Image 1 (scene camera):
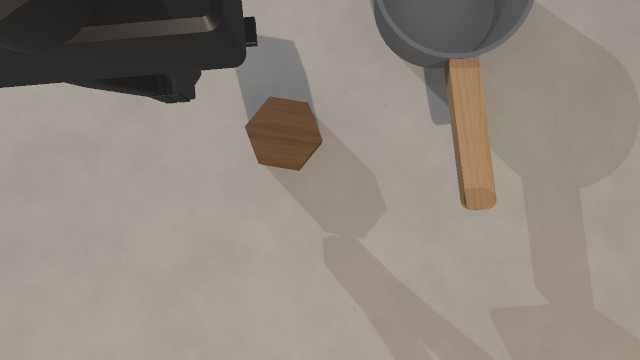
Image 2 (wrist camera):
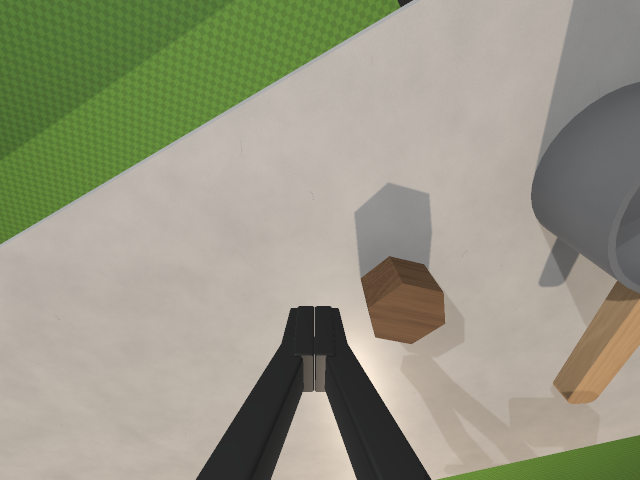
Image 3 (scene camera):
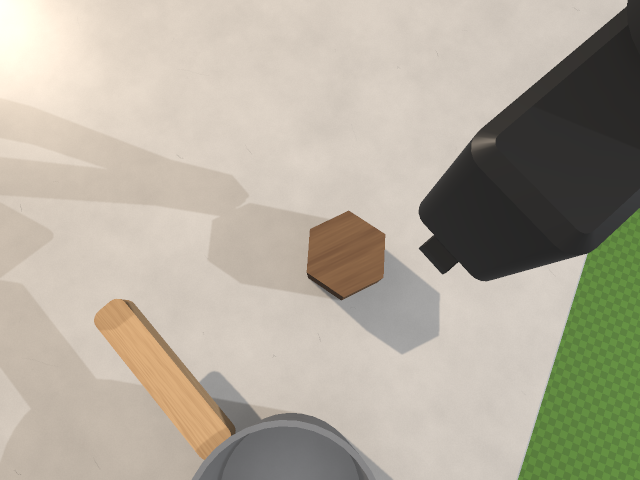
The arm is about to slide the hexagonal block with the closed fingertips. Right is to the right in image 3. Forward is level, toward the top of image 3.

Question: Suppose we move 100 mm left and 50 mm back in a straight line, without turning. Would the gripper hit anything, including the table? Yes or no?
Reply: No
